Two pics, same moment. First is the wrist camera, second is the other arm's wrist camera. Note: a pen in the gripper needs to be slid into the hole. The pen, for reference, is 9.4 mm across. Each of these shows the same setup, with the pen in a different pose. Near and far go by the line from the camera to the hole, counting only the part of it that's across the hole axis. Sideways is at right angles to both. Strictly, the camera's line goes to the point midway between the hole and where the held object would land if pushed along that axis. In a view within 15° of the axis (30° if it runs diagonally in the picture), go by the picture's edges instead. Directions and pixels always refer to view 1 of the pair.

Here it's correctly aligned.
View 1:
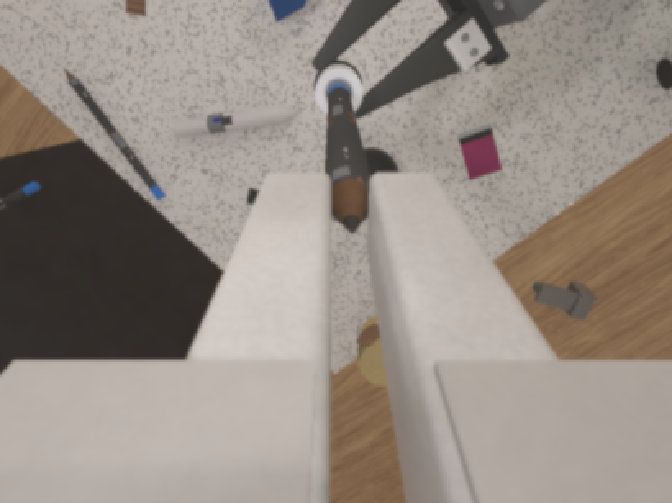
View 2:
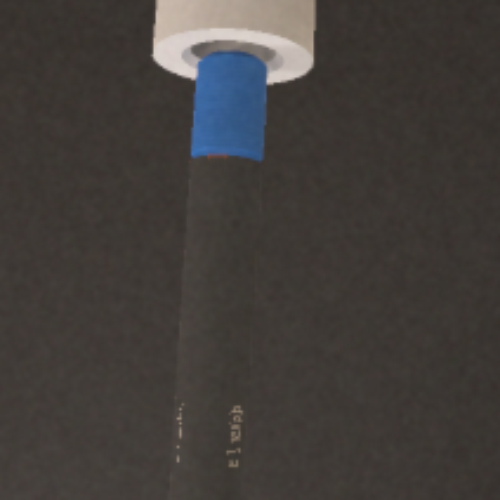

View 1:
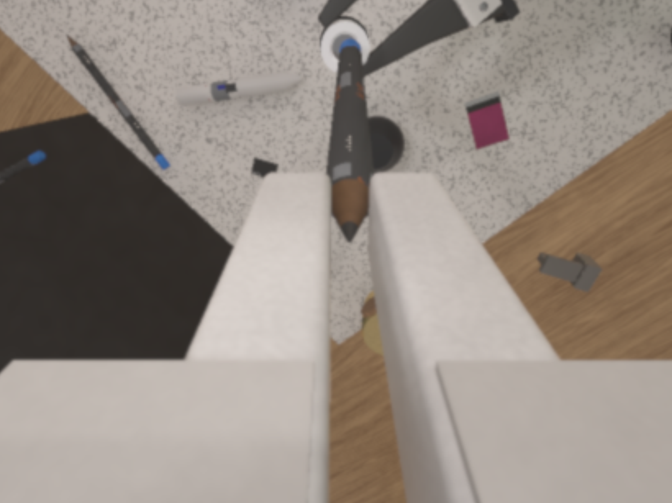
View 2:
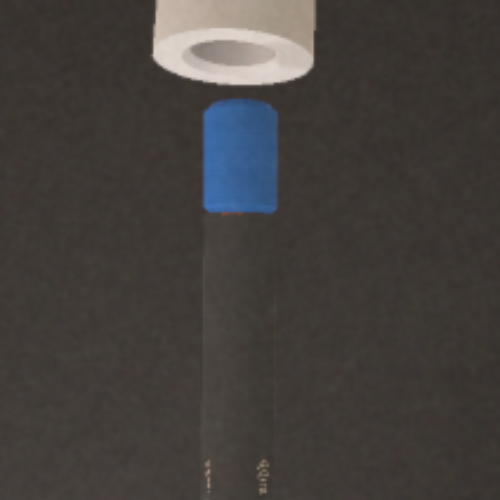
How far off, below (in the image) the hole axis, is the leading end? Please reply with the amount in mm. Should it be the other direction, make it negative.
0
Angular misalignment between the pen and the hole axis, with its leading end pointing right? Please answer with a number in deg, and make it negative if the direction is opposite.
1
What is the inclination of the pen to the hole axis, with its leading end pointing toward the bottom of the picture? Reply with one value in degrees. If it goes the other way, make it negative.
-5
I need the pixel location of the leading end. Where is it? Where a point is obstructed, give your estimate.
(350, 50)
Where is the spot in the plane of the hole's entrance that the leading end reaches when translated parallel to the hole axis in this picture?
(350, 48)
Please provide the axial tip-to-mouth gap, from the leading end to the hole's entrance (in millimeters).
7 mm

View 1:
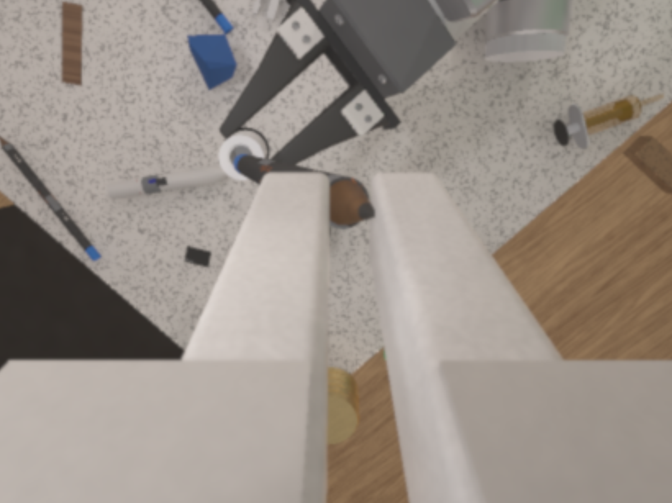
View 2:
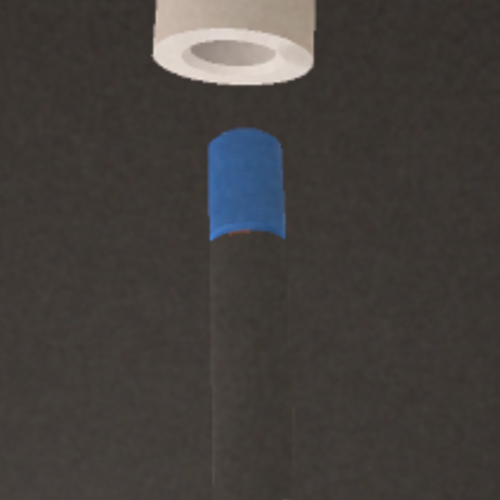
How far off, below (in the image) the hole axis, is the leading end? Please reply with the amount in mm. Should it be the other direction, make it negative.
1
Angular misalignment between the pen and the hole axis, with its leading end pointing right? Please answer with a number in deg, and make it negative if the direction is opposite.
-14
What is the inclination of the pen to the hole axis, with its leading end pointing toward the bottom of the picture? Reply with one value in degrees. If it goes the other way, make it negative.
6
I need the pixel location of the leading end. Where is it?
(243, 164)
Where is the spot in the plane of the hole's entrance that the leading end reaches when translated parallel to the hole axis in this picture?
(246, 160)
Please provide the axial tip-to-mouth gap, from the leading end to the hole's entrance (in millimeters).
12 mm

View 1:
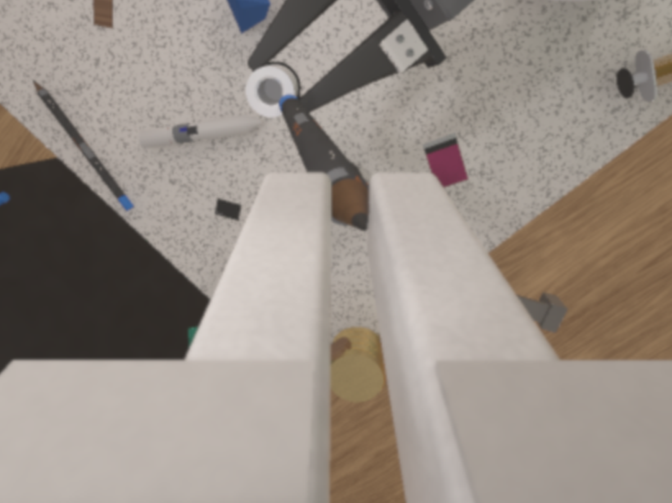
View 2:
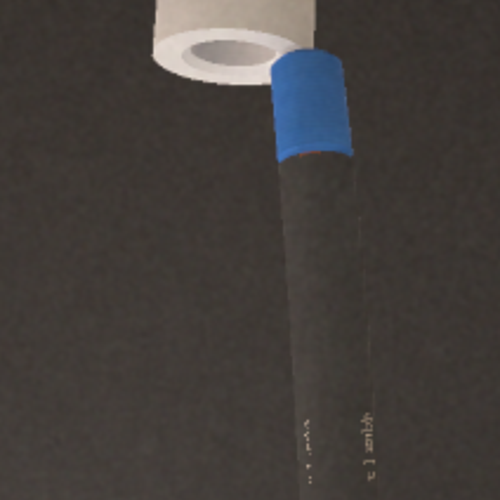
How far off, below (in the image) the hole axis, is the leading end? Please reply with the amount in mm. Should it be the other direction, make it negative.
5
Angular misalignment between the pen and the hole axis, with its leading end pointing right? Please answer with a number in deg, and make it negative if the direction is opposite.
-10
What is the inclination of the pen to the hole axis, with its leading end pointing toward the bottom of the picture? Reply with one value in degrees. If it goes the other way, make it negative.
-1
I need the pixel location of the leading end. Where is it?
(289, 104)
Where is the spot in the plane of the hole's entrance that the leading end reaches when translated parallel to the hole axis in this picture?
(289, 104)
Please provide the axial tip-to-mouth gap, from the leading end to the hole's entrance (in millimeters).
1 mm

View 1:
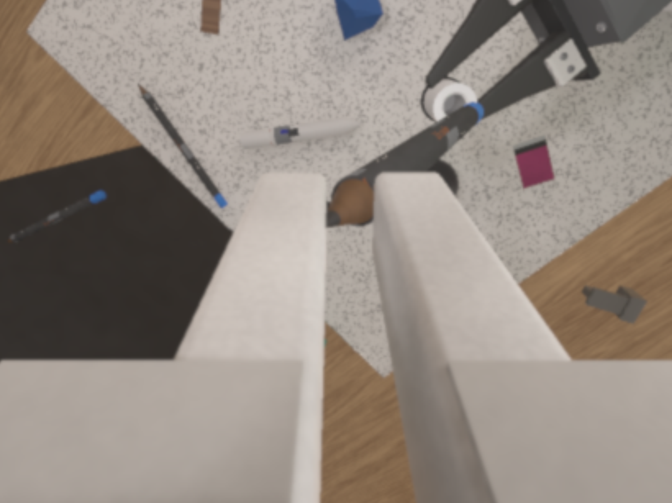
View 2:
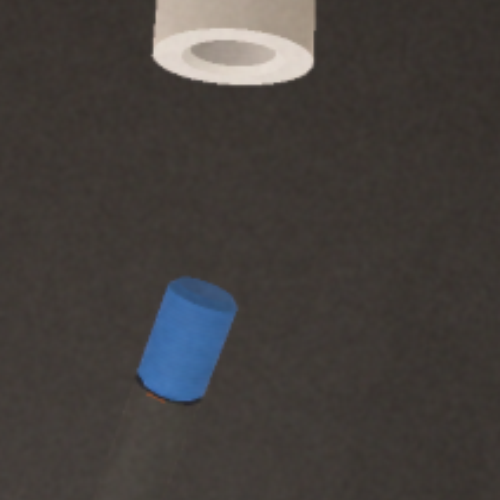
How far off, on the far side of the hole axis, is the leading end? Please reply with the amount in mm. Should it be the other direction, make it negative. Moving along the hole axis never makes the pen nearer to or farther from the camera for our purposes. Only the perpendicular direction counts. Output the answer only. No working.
-1
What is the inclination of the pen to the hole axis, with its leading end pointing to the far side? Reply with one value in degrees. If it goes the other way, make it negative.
23
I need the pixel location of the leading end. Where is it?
(472, 113)
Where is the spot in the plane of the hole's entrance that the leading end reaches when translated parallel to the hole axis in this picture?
(453, 103)
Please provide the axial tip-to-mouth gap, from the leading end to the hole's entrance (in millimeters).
31 mm

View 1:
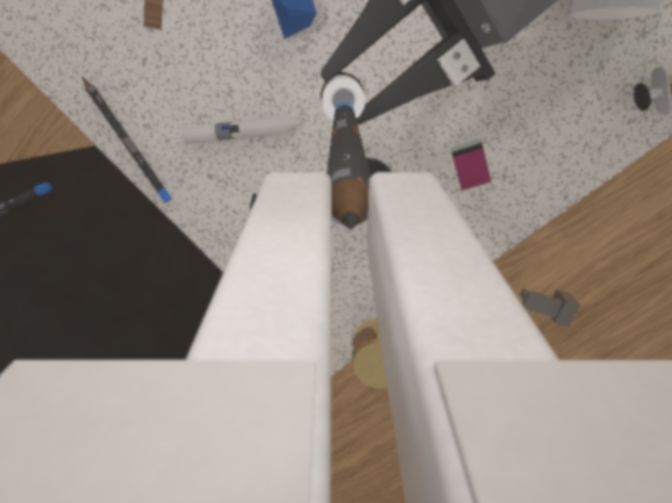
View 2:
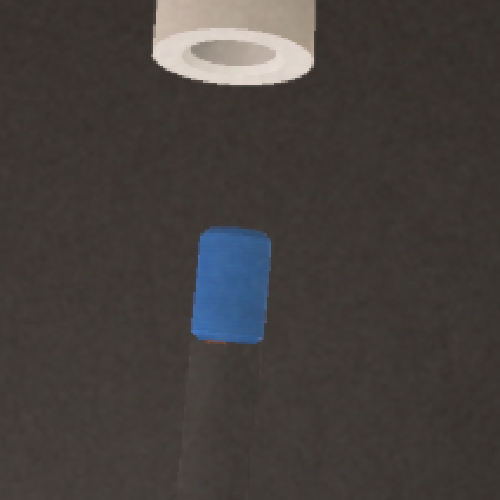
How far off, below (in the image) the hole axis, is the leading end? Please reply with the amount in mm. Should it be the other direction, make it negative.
3
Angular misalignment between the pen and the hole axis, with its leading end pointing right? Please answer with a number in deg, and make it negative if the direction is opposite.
1
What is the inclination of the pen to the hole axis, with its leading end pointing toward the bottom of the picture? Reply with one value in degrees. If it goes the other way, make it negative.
1
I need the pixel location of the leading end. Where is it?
(344, 112)
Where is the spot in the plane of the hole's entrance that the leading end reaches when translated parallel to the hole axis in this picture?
(343, 106)
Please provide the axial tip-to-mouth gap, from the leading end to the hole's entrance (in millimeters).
23 mm
